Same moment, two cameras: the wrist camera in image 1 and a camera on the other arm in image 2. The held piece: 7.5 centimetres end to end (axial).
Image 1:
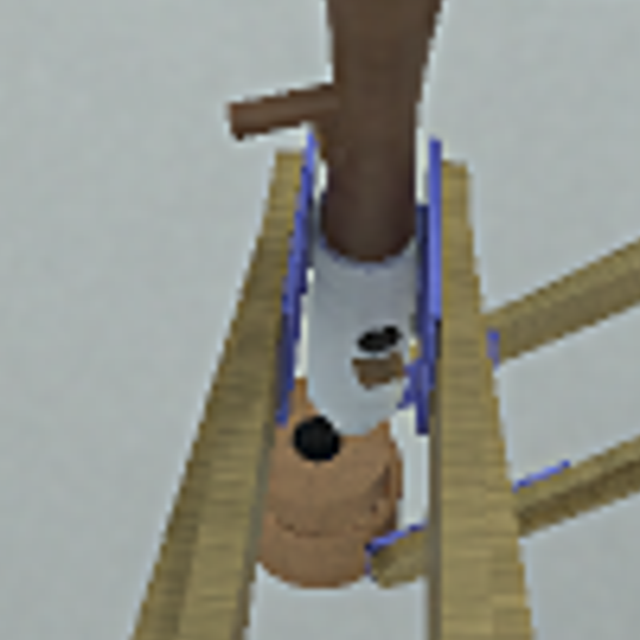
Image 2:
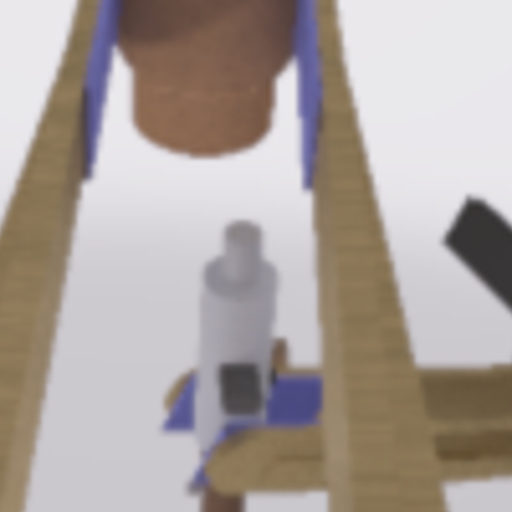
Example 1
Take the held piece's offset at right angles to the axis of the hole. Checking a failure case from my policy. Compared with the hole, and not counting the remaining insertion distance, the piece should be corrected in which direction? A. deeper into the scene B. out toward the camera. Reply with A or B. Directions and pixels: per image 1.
A
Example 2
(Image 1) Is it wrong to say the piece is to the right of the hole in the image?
No
